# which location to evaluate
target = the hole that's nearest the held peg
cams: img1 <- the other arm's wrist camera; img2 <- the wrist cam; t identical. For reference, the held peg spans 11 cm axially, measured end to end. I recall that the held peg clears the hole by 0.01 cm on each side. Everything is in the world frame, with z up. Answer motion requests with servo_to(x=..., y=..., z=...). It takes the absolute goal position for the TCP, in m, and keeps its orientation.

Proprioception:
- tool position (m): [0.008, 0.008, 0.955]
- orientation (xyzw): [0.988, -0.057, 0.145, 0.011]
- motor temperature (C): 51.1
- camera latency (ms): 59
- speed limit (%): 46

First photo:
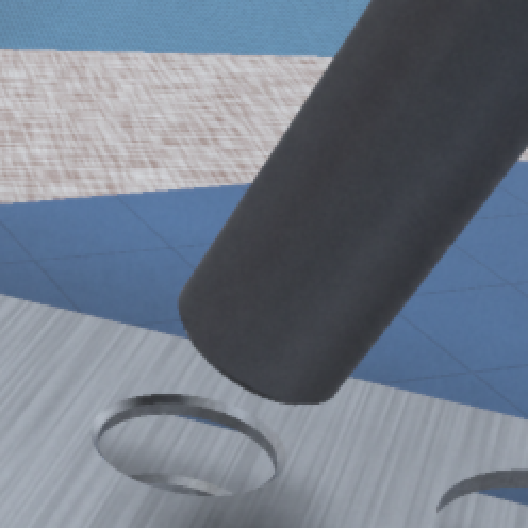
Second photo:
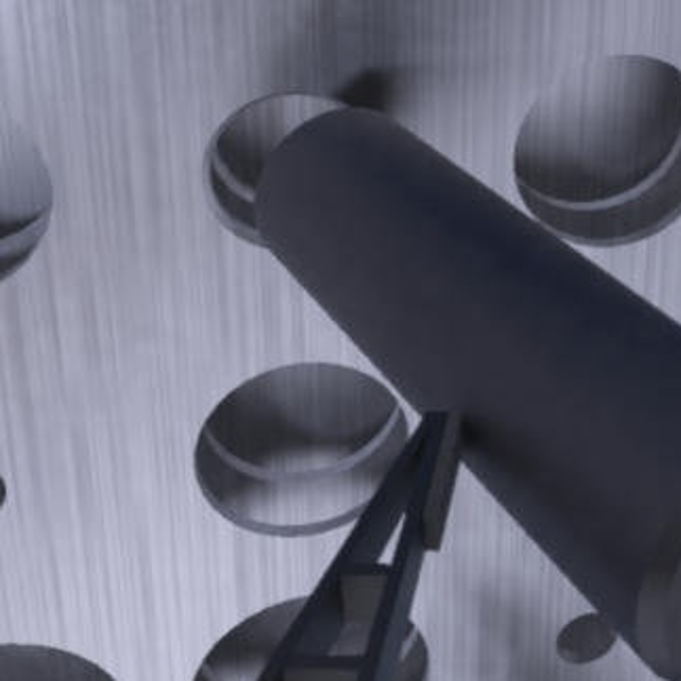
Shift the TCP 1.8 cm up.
servo_to(x=0.008, y=0.008, z=0.973)
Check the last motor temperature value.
51.1 C
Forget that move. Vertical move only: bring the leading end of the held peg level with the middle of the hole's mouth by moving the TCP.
servo_to(x=0.008, y=0.008, z=0.937)
